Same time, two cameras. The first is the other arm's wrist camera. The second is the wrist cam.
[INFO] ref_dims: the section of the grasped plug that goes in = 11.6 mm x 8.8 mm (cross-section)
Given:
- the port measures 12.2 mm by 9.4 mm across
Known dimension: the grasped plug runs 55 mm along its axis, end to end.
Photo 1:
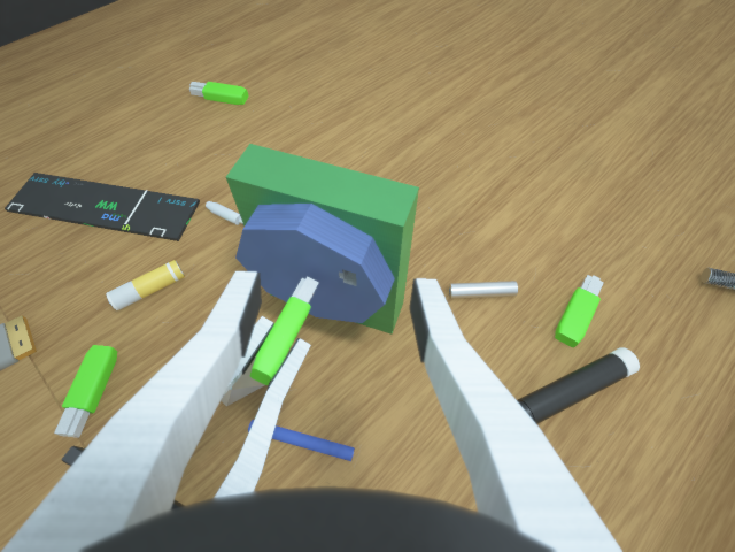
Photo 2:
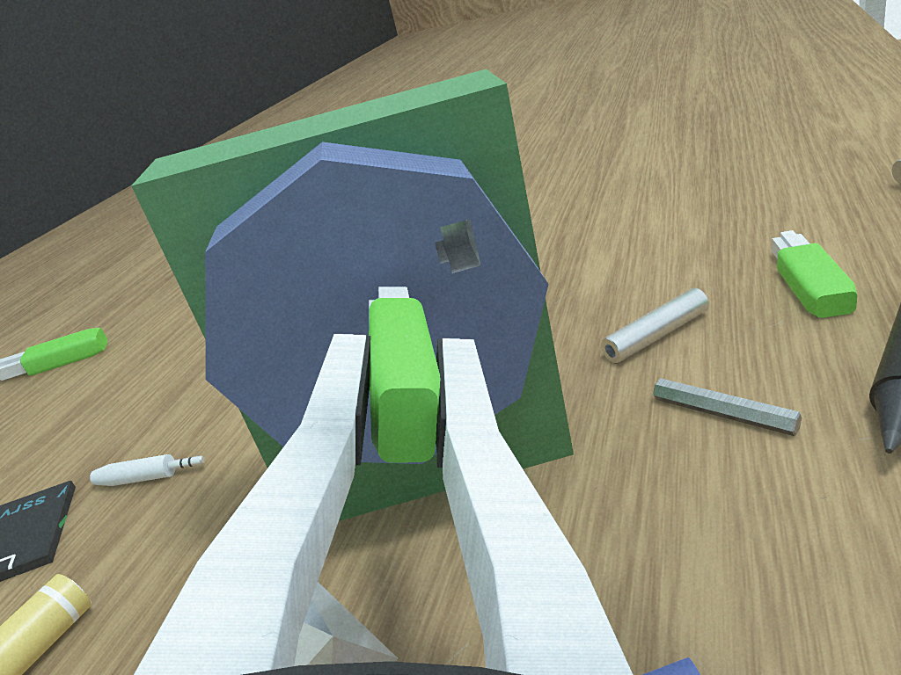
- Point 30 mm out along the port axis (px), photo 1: [326, 329]
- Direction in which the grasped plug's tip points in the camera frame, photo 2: [-0.12, -0.38, 0.92]
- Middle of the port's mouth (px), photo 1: [349, 278]
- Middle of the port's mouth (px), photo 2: [461, 246]
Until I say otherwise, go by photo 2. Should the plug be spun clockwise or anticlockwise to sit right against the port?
anticlockwise
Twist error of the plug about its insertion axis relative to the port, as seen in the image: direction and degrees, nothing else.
clockwise 17.0°
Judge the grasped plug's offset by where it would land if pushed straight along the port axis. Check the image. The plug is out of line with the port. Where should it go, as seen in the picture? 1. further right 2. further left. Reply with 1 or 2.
1
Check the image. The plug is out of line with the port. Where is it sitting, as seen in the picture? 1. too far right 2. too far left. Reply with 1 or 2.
2
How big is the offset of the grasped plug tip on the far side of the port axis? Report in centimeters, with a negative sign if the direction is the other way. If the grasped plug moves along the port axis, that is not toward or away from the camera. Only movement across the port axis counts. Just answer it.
+0.8
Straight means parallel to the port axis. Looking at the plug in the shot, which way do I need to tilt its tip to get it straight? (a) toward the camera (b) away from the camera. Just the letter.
a
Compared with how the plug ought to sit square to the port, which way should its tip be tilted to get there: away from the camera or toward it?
Toward it
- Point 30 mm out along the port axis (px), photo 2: [485, 300]
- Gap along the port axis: 0.6 cm
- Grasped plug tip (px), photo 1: [310, 284]
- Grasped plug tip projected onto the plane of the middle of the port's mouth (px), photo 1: [315, 275]
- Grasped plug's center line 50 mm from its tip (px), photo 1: [265, 366]
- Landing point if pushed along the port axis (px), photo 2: [390, 299]
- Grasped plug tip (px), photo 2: [392, 310]
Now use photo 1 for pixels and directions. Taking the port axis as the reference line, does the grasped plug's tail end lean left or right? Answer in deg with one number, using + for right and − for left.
-1.8
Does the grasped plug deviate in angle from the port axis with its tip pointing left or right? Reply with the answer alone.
Right
